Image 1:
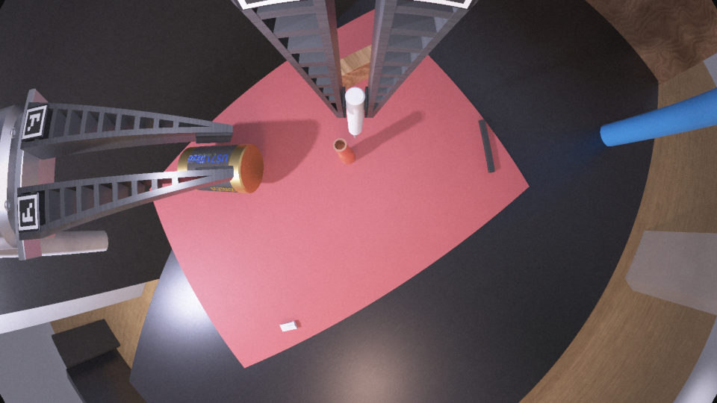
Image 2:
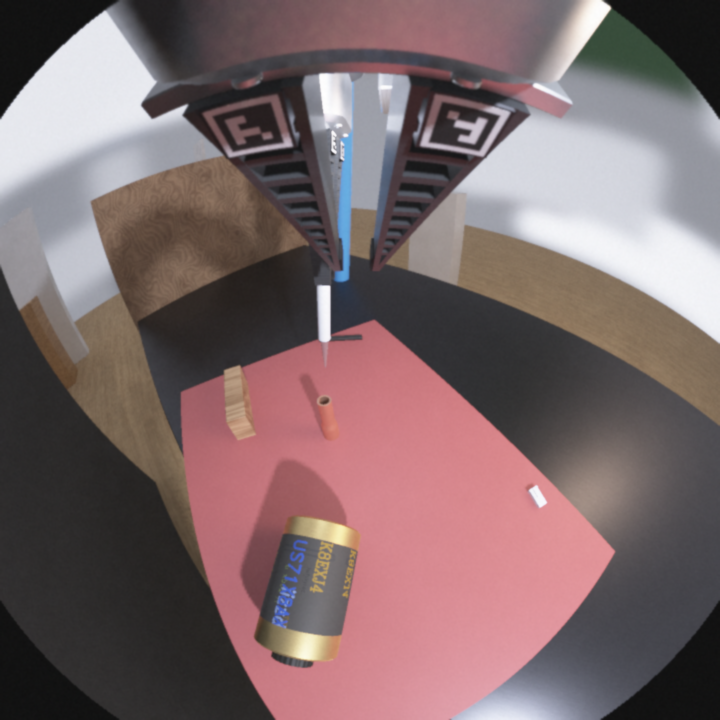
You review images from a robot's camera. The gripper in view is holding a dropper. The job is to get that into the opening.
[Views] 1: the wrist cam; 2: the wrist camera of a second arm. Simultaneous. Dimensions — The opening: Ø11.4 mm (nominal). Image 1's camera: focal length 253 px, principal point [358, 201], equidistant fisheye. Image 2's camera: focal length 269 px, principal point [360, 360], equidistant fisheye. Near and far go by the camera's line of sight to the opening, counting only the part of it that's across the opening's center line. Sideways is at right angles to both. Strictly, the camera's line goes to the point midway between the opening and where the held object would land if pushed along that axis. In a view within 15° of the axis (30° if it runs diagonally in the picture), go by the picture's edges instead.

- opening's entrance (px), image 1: [339, 144]
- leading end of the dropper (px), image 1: [355, 137]
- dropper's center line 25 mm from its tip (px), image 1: [355, 131]
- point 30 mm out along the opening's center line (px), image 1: [334, 136]
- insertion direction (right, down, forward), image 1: [0.11, 0.05, 0.99]
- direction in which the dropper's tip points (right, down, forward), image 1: [-0.01, -0.03, 1.00]
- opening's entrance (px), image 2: [324, 400]
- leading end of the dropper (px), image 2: [325, 367]
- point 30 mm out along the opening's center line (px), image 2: [319, 380]
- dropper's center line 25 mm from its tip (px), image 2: [324, 346]
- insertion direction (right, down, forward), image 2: [0.04, 0.76, 0.65]
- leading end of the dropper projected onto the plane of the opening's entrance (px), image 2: [328, 386]
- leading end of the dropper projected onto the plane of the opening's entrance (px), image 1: [358, 145]
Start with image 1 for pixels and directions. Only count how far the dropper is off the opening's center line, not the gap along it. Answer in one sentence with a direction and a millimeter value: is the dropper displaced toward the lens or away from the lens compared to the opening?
It is displaced 10.7 mm toward the lens.
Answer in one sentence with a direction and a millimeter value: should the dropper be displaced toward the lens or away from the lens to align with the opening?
It should be displaced 10.7 mm away from the lens.
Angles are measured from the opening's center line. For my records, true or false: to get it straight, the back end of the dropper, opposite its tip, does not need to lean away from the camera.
False
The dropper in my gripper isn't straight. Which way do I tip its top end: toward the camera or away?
Away from the camera.
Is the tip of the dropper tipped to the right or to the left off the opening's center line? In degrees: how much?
4° left
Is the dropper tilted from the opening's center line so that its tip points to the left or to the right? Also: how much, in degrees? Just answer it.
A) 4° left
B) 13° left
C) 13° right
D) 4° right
A
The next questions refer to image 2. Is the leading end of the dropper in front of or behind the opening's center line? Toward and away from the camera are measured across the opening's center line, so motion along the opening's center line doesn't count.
behind
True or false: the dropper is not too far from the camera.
False
